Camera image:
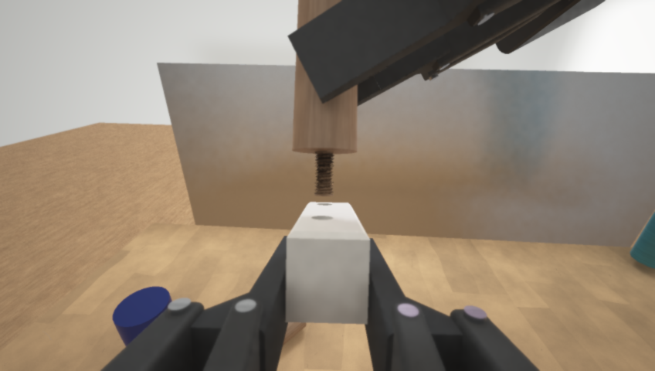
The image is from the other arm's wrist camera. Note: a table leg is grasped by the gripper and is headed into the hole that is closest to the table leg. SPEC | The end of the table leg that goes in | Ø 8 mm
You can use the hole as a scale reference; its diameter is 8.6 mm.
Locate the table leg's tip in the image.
(323, 195)
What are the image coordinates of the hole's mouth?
(322, 217)
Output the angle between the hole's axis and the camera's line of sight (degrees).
79
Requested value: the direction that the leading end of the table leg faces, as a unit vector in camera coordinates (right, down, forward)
[-0.02, 1.00, 0.04]
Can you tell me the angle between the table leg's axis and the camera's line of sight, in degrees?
86
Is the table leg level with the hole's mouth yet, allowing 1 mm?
no
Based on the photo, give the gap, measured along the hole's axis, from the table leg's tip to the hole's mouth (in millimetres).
8.3
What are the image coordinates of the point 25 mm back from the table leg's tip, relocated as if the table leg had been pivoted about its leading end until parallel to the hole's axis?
(325, 131)
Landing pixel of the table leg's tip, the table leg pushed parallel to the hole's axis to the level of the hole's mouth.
(323, 216)
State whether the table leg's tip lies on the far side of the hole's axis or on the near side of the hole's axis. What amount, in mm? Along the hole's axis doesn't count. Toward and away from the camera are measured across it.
2.7 mm to the far side
